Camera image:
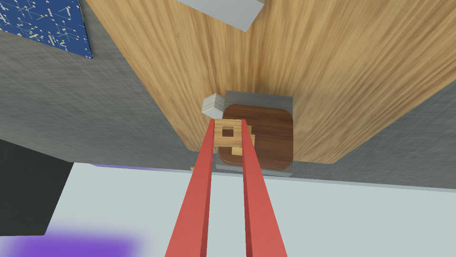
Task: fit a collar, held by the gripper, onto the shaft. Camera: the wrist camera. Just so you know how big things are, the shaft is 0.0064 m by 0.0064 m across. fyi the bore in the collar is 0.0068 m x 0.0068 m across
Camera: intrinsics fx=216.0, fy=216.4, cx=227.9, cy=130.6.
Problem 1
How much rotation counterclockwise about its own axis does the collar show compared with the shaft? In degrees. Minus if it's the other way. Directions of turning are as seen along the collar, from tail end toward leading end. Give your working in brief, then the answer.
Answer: Across its leading end, its midline runs from [214, 134] to [240, 134]
Matched to the shaft, that would run from [214, 132] to [240, 136]
So it's rolled about 6° counterclockwise
Answer: 6
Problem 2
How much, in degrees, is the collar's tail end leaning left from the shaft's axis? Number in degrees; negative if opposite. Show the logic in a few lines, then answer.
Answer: Leading end at [227, 134]
10 mm back along its center line: [228, 127]
If it were straight, that would be at [227, 127]
The difference has a component of 0.9 px right
At about 1.74 px/mm, that's 0.9 / 1.74 = 0.5 mm
Its tail end leans asin(0.5 / 10) = 3° that way, so its leading end points left
Answer: -3
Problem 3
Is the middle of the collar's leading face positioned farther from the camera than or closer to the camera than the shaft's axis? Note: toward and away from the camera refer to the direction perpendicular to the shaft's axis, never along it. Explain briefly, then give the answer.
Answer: Leading end at [227, 134], shaft at [246, 129]
Gap along the axis ≈ 3.8 mm
Pushed straight on, it lands at [227, 136]
Its miss has a component of 9.1 px closer to the camera
Scale that way ≈ 1.45 px/mm
Offset = 9.1 / 1.45 = 6.3 mm
Answer: closer
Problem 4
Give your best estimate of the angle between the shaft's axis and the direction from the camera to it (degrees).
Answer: 24 degrees
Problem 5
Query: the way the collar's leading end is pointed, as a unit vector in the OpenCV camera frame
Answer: [-0.06, 0.39, 0.92]
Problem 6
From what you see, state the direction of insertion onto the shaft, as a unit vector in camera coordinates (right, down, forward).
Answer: [-0.01, 0.40, 0.92]
